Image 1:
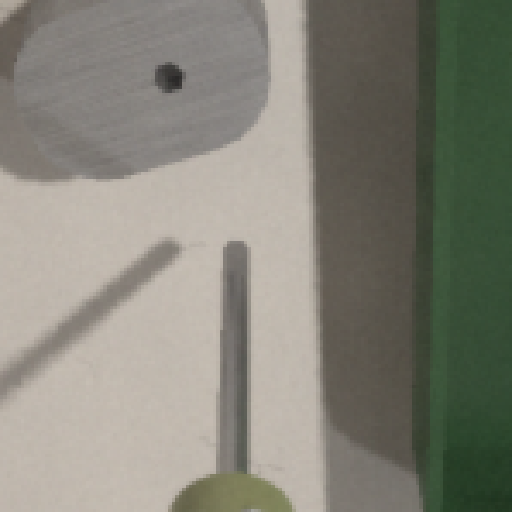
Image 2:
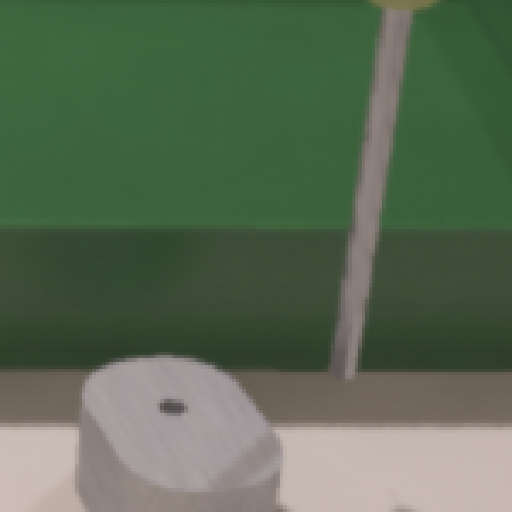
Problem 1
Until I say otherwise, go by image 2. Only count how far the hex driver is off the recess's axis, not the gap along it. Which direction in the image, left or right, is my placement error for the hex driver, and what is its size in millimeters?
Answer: Right, 24 mm

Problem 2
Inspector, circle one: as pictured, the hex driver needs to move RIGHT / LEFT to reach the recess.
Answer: Left

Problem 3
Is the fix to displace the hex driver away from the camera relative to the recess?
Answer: No
